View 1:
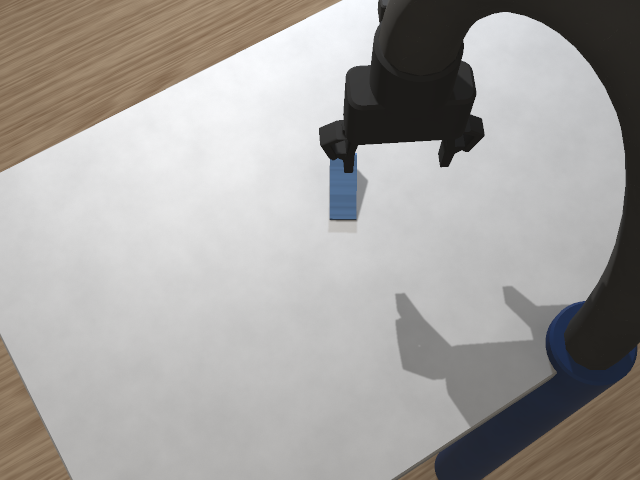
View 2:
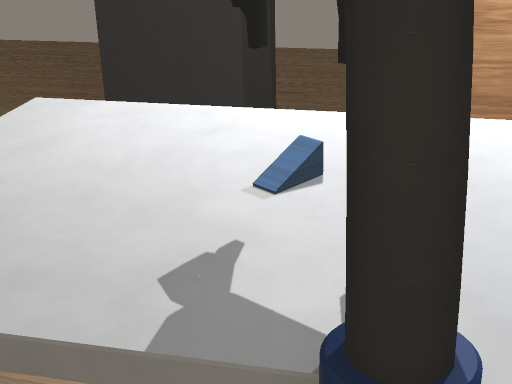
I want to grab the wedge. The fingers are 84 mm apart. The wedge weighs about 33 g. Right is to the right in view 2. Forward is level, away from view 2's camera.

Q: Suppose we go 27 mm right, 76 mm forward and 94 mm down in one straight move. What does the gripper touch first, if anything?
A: Nothing
